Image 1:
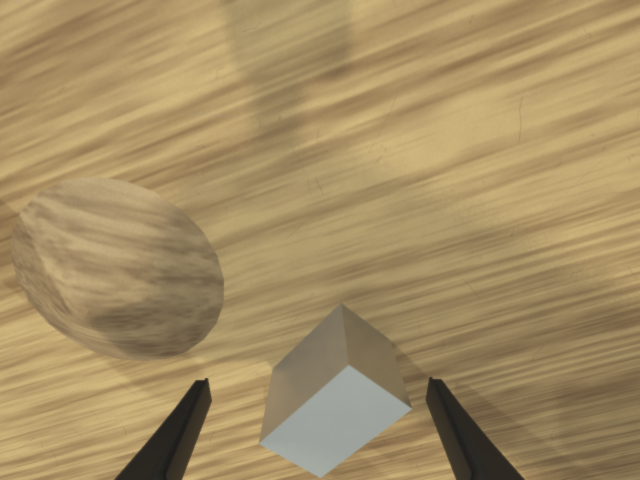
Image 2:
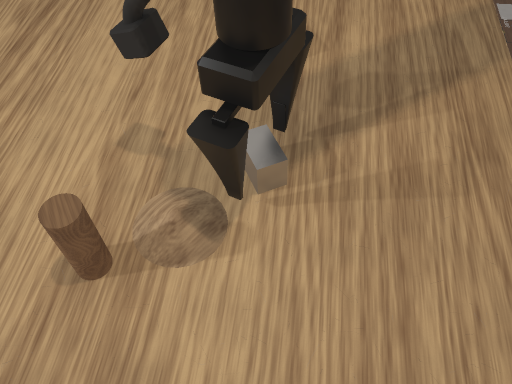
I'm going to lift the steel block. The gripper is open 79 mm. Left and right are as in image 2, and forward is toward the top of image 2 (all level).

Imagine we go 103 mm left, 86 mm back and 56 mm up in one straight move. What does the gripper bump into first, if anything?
The steel block
